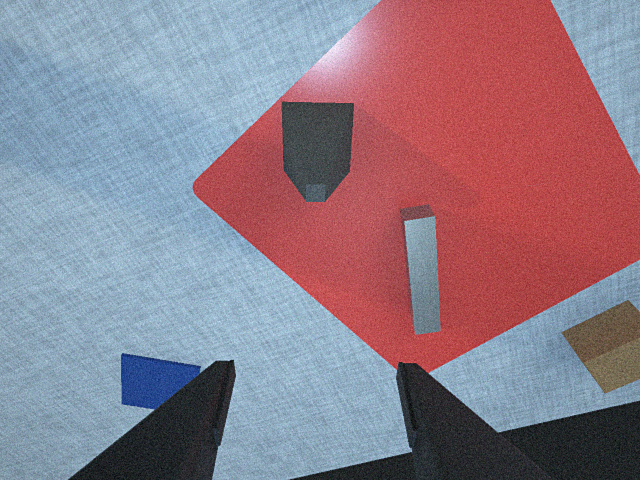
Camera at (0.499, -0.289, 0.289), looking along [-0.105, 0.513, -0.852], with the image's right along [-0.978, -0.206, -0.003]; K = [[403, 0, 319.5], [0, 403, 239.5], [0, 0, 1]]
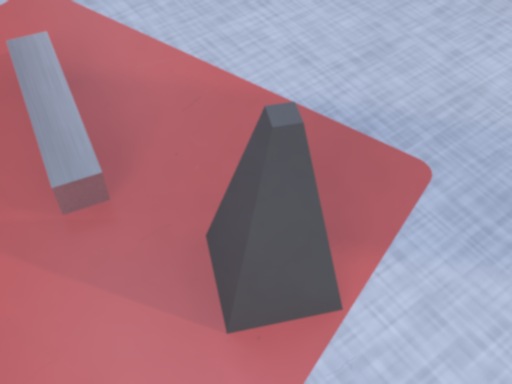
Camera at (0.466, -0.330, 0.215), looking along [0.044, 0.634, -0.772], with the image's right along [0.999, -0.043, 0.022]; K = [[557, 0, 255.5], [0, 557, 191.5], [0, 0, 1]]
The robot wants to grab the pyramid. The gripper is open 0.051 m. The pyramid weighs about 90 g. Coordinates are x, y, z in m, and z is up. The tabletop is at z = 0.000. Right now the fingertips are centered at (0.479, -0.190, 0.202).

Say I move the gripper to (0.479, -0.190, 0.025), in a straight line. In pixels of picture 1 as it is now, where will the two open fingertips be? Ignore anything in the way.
(282, 163) and (355, 164)

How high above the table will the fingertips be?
0.025 m

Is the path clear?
No.

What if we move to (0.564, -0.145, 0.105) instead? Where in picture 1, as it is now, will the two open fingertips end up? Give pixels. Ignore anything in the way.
(106, 260) and (198, 261)

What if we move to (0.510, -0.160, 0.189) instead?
(150, 382) and (287, 384)

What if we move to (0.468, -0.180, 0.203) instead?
(266, 395) and (421, 397)

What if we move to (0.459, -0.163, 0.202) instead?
(283, 427) and (426, 429)

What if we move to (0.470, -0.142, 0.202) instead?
(246, 455) and (381, 457)

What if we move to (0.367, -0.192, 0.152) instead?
(505, 312) and (619, 313)

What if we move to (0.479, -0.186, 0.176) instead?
(246, 319) and (382, 321)
